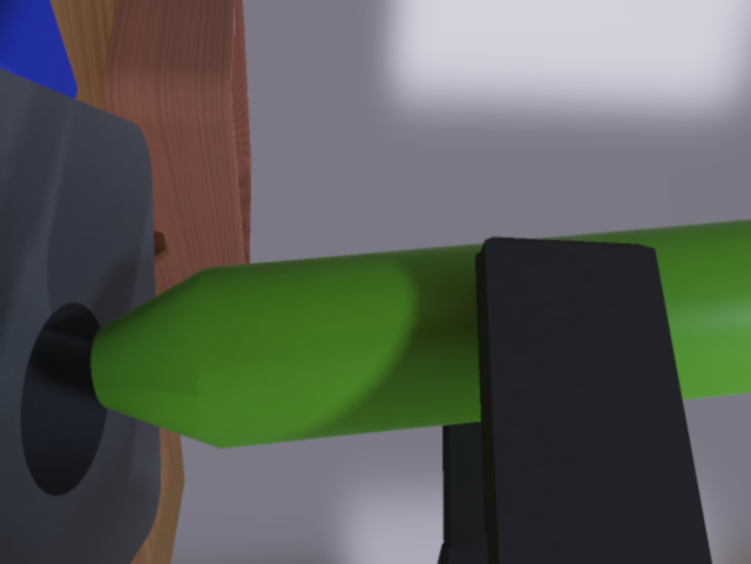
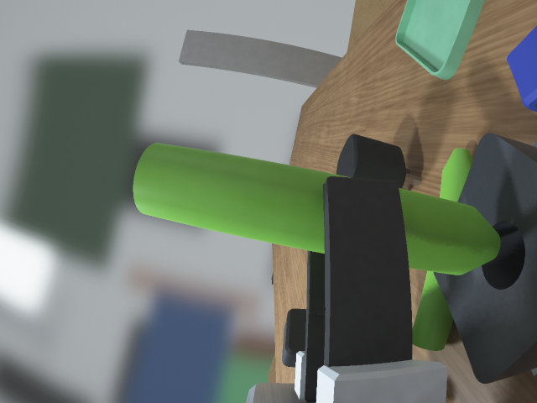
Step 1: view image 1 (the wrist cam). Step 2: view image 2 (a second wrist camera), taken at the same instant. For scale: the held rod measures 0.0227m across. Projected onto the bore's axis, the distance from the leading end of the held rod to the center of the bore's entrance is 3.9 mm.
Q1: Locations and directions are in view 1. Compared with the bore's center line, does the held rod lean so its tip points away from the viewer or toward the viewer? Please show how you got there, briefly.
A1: If it were straight, the held rod would be seen about 68° from end-on
It's seen about 71° from end-on
Its back end leans 71 - 68 = 3° away from the viewer, so its tip points toward the viewer
=> Toward

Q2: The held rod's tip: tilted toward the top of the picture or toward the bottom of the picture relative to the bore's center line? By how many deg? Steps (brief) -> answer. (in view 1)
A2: Tip at (106, 367)
50 mm back along its center line: (498, 329)
If it were straight, that would be at (505, 371)
The difference has a component of 43.0 px toward the top of the picture
At about 7.86 px/mm, that's 43.0 / 7.86 = 5.5 mm
Its back end leans asin(5.5 / 50) = 6° that way, so its tip points toward the bottom of the picture
=> 6 degrees down

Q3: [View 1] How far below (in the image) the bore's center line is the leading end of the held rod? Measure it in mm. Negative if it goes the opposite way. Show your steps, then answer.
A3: Tip at (106, 367), bore at (71, 396)
Gap along the axis ≈ 3.9 mm
Pushed straight in, it lands at (75, 366)
Its miss has a component of 29.9 px toward the top of the picture
Scale that way ≈ 8.16 px/mm
Offset = 29.9 / 8.16 = 3.7 mm
=> -3.7
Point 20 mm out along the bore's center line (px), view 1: (233, 398)
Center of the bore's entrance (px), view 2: (501, 255)
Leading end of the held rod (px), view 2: (491, 245)
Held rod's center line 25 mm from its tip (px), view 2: (433, 234)
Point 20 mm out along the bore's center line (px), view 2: (459, 254)
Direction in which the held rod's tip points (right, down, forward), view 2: [0.98, 0.19, -0.08]
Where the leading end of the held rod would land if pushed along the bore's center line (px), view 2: (498, 246)

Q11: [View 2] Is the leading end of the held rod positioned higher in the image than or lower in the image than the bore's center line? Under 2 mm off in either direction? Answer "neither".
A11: Higher

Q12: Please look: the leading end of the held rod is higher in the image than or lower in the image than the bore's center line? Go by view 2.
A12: Higher
